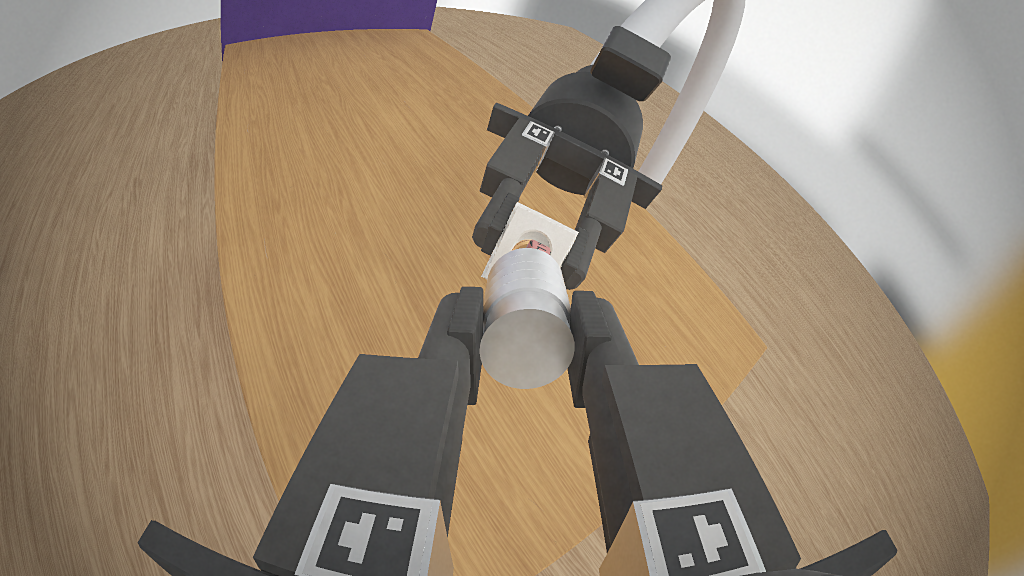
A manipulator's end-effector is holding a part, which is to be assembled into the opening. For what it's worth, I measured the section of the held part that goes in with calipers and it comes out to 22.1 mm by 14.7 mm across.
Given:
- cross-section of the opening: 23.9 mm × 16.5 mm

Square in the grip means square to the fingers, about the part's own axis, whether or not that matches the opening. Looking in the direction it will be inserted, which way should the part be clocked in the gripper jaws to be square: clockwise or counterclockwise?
Counterclockwise
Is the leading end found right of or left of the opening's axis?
Left
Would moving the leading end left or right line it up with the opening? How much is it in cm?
Right, 0.25 cm
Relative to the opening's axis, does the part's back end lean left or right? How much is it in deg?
Right, 2°
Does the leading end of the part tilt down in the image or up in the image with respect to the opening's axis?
Up
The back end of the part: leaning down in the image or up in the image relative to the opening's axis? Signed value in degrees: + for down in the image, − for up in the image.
15
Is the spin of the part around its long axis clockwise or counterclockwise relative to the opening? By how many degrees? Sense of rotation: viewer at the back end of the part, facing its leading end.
Clockwise, 2°
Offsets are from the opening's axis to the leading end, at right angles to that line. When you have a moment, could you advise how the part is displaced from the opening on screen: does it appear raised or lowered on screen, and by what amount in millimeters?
Lowered, 0.9 mm
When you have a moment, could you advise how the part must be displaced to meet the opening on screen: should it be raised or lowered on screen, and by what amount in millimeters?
Raised, 0.9 mm
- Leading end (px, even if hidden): [523, 260]
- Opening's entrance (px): [529, 255]
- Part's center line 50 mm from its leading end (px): [525, 316]
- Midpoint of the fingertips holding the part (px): [526, 323]
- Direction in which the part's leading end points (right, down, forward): [0.02, -0.42, 0.91]
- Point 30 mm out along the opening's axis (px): [529, 262]
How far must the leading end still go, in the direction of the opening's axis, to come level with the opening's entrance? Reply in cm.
Unclear when looking along the axis: about 0.50 to 2.40 cm. A side view would help.
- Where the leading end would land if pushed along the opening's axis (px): [524, 257]
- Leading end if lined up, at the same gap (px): [529, 258]
